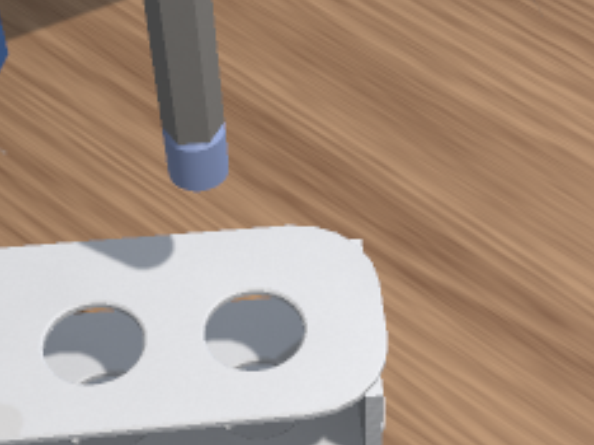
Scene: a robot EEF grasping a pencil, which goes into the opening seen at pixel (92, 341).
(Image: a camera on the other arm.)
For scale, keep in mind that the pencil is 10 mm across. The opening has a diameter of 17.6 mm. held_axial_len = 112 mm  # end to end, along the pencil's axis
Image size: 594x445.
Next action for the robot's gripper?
Shift the pencil 22.1 mm left and 10.3 mm closer to the camera. Then push it straight in.
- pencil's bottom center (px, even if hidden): (199, 173)
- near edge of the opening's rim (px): (98, 382)
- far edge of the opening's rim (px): (87, 303)
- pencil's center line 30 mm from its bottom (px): (181, 33)
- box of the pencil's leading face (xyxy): [175, 156, 223, 191]
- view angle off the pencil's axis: 44°
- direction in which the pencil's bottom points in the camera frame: [0.00, 0.61, 0.79]
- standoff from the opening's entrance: 26.8 mm
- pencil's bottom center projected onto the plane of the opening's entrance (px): (210, 276)
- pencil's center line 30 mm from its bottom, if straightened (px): (183, 35)
